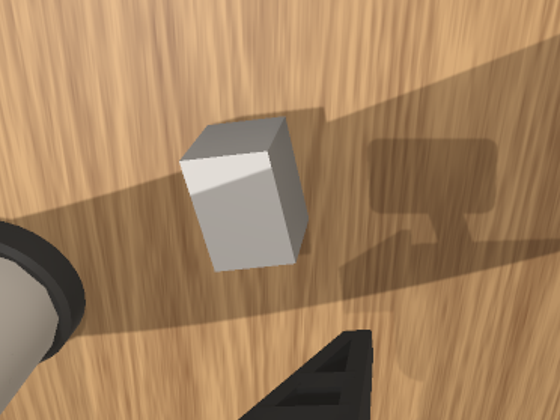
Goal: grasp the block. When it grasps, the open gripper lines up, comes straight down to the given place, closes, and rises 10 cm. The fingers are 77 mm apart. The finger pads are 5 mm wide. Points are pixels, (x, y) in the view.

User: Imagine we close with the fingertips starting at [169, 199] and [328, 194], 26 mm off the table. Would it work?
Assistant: Yes.
